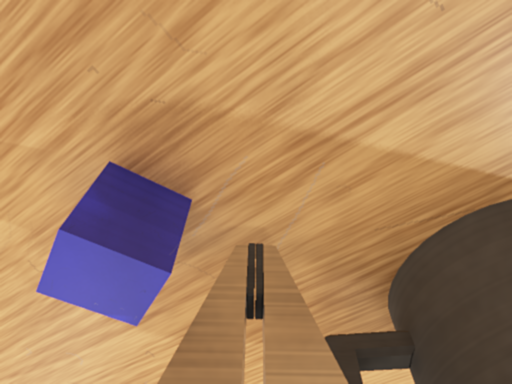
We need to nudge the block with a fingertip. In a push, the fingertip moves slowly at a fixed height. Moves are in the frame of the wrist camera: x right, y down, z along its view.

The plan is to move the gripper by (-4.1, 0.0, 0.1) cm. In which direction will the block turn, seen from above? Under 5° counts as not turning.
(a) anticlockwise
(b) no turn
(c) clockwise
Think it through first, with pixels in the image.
The push goes from (255, 254) to (121, 255).
In the image, it goes mostly left.
The center of mass is at (122, 240). Projected to the push's height, it's at (125, 234).
The push's line passes below the center of mass.
Pushing left, below the center of mass, turns it clockwise.
Answer: c

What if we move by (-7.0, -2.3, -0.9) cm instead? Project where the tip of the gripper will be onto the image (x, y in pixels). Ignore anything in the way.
(8, 178)

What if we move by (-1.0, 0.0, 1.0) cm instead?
(225, 249)
